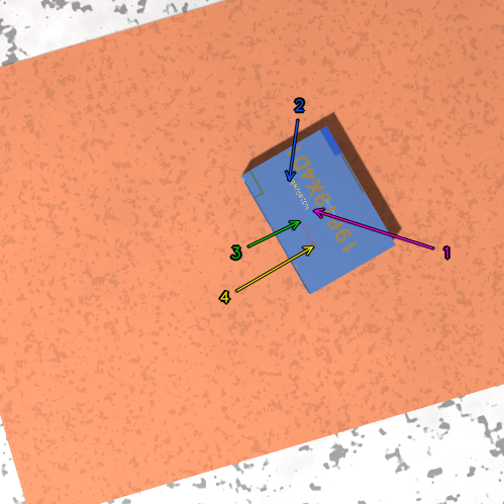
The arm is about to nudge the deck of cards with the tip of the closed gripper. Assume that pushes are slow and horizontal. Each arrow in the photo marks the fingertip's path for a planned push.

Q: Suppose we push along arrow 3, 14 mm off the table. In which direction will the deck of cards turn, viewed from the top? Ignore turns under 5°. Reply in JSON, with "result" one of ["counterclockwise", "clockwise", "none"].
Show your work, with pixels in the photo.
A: The push goes from (248, 246) to (298, 221).
In the photo, it goes mostly right.
The center of mass is at (317, 210).
The push's line passes through the center of mass.
Pushing right, through the center of mass, slides it with almost no turn.
Answer: {"result": "none"}
